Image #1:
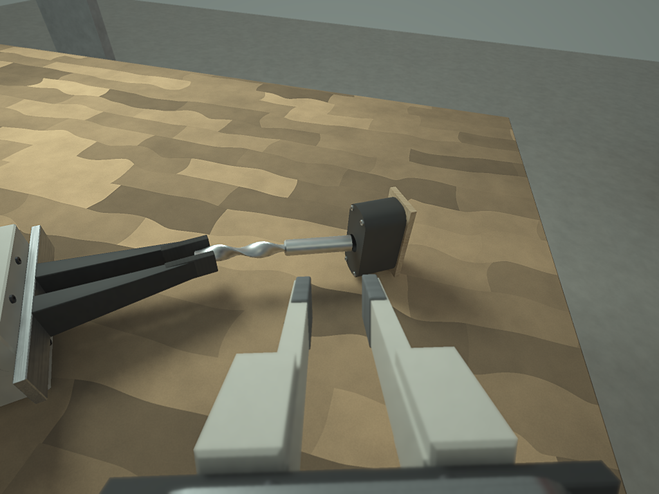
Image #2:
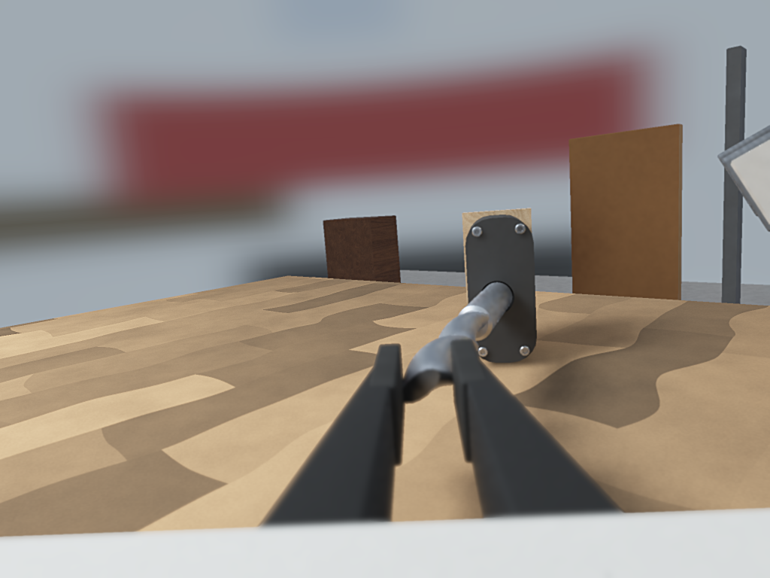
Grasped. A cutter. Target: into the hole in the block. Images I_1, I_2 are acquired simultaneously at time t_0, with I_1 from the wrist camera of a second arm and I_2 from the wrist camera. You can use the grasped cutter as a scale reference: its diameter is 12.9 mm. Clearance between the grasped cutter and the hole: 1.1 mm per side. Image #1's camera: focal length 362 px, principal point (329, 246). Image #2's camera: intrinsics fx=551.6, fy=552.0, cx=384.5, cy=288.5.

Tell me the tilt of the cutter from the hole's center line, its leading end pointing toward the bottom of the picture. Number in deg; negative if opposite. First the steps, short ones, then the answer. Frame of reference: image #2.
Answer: Leading end at (498, 296)
50 mm back along its center line: (475, 321)
If it were straight, that would be at (501, 321)
The difference has a component of 2.0 px toward the bottom of the picture
At about 2.72 px/mm, that's 2.0 / 2.72 = 0.7 mm
Its back end leans asin(0.7 / 50) = 1° that way, so its leading end points toward the top of the picture
Answer: -1
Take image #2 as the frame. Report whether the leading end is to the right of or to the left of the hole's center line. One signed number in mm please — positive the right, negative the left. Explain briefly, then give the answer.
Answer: Leading end at (498, 296), hole at (497, 297)
Gap along the axis ≈ 1.1 mm
Pushed straight in, it lands at (497, 295)
Its miss has a component of 0.9 px to the right
Scale that way ≈ 2.28 px/mm
Offset = 0.9 / 2.28 = 0.4 mm
Answer: +0.4
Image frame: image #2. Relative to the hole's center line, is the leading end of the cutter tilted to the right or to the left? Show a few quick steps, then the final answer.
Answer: Leading end at (498, 296)
50 mm back along its center line: (475, 321)
If it were straight, that would be at (501, 321)
The difference has a component of 25.3 px to the left
At about 2.83 px/mm, that's 25.3 / 2.83 = 8.9 mm
Its back end leans asin(8.9 / 50) = 10° that way, so its leading end points to the right
Answer: Right
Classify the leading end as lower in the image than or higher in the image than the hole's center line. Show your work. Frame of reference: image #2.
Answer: Leading end at (498, 296), hole at (497, 297)
Gap along the axis ≈ 1.1 mm
Pushed straight in, it lands at (497, 295)
Its miss has a component of 2.0 px toward the top of the picture
Scale that way ≈ 2.2 px/mm
Offset = 2.0 / 2.2 = 0.9 mm
Answer: Higher
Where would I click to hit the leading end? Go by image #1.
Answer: (351, 242)
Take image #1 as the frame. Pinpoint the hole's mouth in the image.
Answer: (352, 243)
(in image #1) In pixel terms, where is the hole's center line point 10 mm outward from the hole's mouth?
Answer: (341, 245)
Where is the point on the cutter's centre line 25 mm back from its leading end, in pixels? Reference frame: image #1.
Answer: (321, 245)
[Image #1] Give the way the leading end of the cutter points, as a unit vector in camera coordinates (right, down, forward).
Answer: [0.98, -0.08, 0.16]
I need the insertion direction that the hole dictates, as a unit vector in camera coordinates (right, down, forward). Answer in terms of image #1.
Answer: [0.94, -0.19, 0.29]
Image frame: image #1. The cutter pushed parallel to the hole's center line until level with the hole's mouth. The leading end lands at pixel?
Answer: (353, 242)
